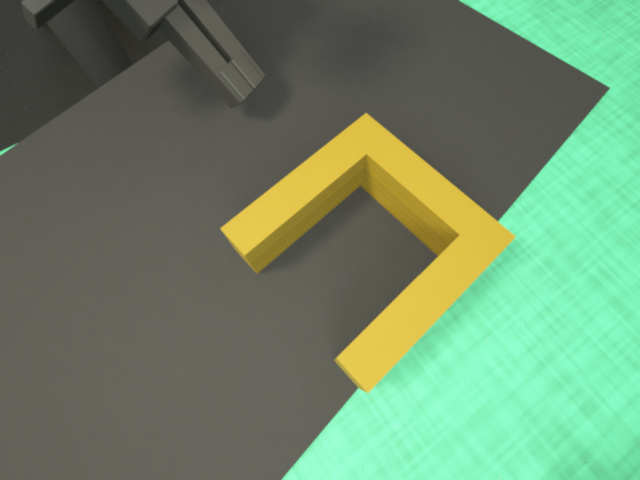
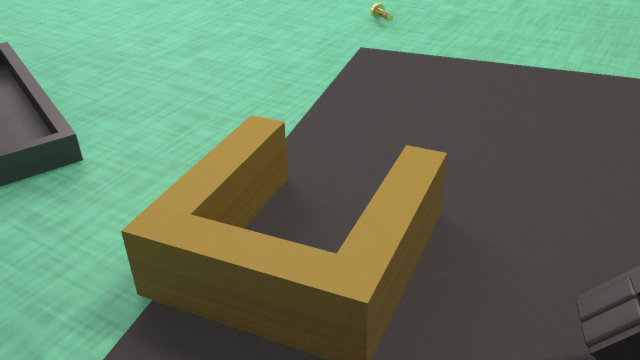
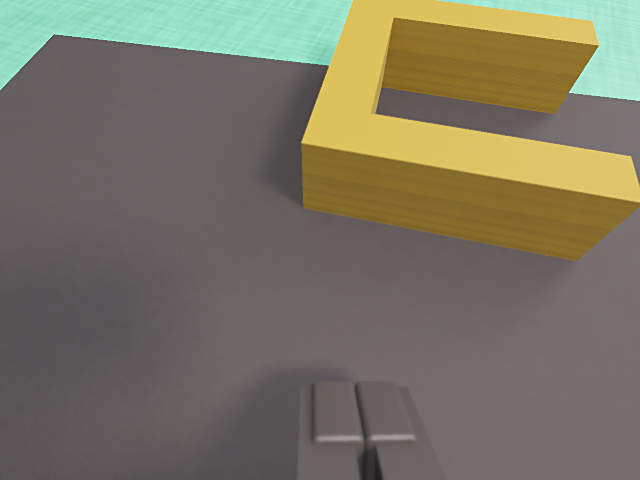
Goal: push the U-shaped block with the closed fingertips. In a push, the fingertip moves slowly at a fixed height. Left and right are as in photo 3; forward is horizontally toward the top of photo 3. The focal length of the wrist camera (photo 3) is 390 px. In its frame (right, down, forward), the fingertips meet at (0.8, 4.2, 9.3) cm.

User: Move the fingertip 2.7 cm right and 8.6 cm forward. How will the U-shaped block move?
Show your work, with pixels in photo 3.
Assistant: The push goes from (353, 415) to (416, 154).
In photo 3, it goes mostly up.
The center of mass is at (430, 106).
The push's line passes through the center of mass.
Pushing up, through the center of mass, slides it with almost no turn.
Answer: It slides along with almost no turn.
